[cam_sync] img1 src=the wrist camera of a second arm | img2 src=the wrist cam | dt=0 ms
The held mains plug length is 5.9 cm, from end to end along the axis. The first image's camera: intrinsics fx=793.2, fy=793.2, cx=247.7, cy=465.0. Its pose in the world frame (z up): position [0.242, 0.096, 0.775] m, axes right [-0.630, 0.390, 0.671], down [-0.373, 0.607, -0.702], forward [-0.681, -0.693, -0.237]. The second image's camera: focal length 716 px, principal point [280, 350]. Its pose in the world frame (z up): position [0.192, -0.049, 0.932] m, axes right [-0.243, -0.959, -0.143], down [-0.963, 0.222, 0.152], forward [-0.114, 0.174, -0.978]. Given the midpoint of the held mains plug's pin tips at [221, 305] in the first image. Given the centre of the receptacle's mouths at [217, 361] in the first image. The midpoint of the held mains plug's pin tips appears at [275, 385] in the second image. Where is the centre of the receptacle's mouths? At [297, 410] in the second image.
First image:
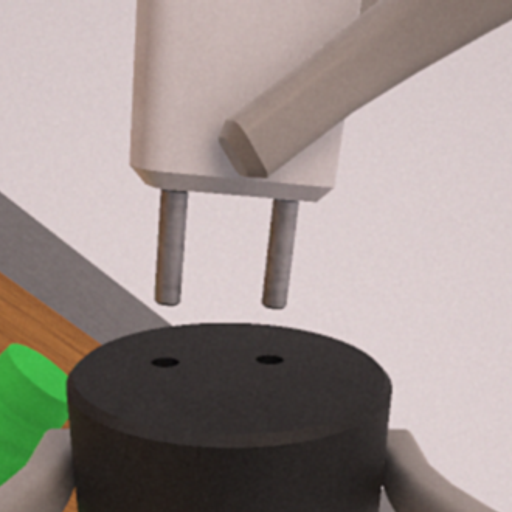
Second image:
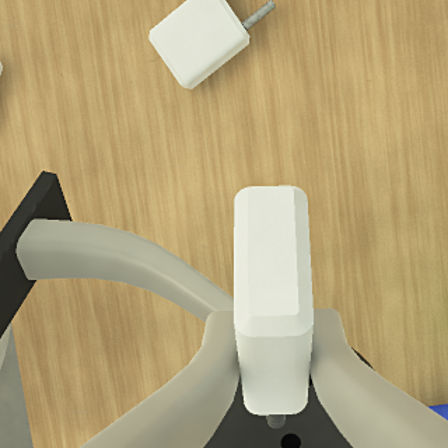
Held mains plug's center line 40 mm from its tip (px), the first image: [246, 39]
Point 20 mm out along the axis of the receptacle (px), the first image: [217, 249]
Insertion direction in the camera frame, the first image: [-0.02, 0.89, 0.46]
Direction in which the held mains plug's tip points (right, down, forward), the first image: [-0.11, 0.92, 0.38]
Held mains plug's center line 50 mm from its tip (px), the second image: [272, 276]
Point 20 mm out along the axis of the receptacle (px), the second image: [294, 370]
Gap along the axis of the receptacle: 1.17 cm
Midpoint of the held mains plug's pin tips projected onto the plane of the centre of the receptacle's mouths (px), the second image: [278, 407]
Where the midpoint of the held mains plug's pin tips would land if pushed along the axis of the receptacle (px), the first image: [221, 371]
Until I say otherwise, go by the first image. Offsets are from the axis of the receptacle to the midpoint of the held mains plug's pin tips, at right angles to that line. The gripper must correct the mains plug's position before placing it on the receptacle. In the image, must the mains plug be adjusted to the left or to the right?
To the left
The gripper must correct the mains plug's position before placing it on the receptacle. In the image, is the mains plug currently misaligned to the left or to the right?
To the right
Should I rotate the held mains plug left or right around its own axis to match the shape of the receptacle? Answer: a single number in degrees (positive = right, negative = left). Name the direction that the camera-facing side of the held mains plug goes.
-12.7
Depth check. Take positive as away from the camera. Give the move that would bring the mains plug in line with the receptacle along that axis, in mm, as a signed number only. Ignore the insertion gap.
+5.1
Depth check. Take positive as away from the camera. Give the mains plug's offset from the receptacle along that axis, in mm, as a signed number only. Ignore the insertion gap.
-5.1
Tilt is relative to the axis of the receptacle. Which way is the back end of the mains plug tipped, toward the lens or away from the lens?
Away from the lens
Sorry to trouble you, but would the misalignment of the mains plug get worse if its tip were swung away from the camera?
No
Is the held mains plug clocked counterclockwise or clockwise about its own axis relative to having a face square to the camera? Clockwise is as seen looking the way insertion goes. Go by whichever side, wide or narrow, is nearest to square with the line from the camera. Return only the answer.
Counterclockwise
